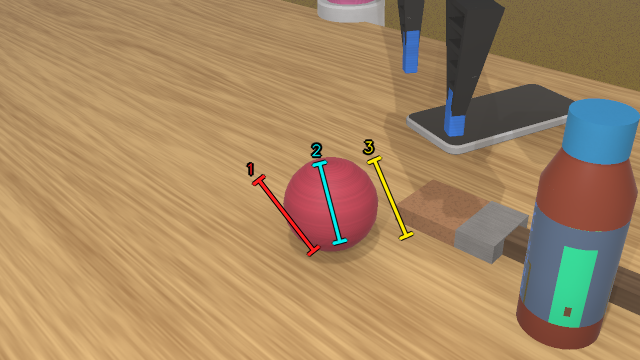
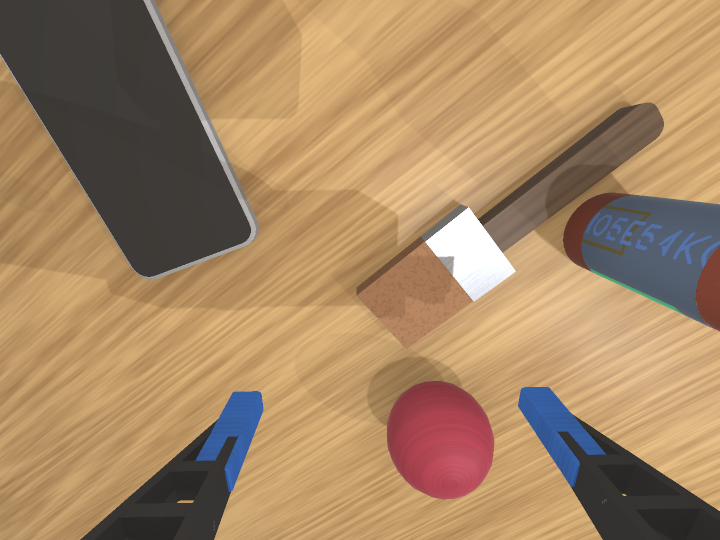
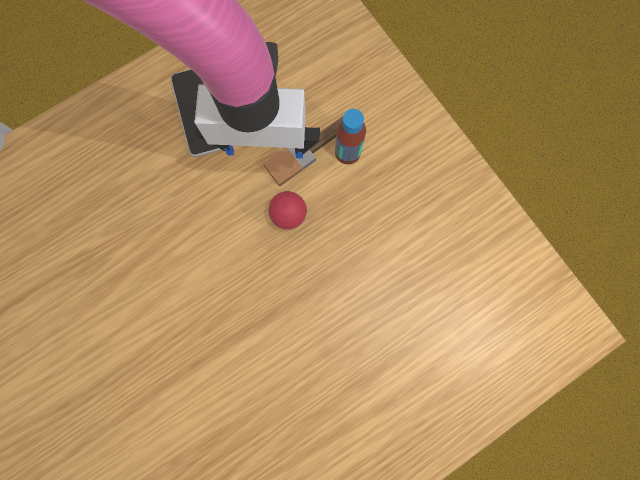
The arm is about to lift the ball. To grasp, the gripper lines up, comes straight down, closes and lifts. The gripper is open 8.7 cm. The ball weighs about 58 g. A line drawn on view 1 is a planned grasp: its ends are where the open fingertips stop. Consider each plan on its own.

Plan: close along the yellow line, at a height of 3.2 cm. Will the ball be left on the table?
Yes

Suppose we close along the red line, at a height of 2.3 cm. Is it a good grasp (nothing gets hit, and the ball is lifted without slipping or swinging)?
No.
